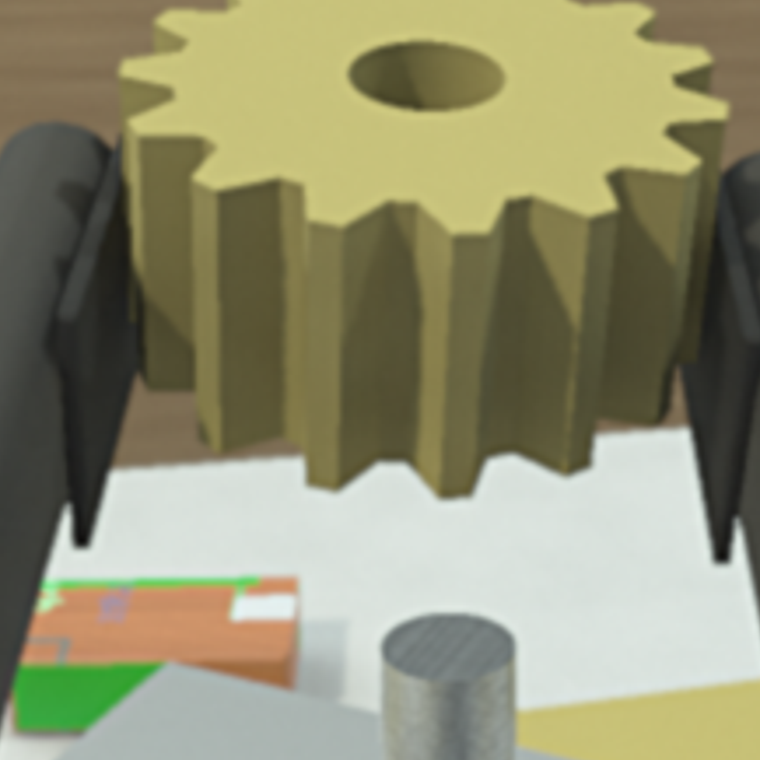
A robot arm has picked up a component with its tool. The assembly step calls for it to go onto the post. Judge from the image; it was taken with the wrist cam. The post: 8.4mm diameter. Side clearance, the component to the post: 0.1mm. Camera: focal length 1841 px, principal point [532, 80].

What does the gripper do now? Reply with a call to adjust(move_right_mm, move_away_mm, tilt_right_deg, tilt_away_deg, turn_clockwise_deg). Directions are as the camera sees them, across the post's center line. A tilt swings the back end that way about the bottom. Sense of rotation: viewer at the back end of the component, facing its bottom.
adjust(1.9, 1.5, -2, 15, 0)
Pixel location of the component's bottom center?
[416, 316]
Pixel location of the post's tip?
[448, 645]
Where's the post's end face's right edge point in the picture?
[516, 644]
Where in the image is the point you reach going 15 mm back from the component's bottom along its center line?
[426, 87]
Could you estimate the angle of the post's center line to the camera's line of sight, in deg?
61°
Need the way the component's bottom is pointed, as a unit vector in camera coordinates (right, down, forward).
[-0.06, 0.89, 0.45]
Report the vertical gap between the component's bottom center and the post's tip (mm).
21.9 mm
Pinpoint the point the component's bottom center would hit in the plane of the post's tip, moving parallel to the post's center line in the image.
[417, 659]
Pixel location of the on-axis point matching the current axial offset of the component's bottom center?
[449, 307]
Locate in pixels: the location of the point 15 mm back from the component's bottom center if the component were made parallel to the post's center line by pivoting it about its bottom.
[416, 64]
